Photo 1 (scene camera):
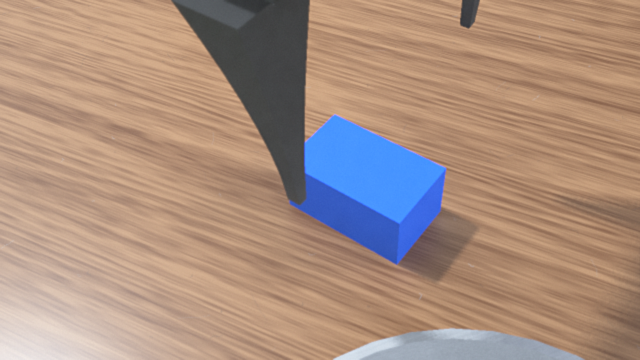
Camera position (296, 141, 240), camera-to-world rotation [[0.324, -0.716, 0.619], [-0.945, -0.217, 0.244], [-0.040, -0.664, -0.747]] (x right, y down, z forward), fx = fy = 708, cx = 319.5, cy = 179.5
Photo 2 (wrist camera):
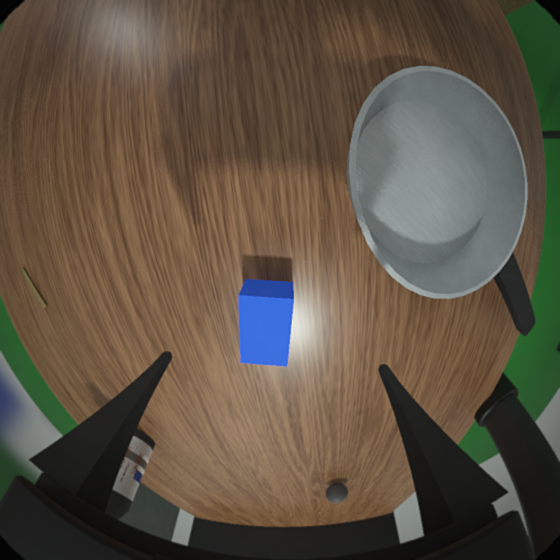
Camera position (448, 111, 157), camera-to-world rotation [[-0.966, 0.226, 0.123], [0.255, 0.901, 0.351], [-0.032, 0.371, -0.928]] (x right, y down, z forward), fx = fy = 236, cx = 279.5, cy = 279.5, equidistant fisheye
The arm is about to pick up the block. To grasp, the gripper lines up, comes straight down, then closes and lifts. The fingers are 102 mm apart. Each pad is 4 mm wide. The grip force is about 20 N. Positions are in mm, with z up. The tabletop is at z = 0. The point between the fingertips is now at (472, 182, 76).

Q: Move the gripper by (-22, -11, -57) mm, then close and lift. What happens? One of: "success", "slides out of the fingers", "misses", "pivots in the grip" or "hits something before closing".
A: misses
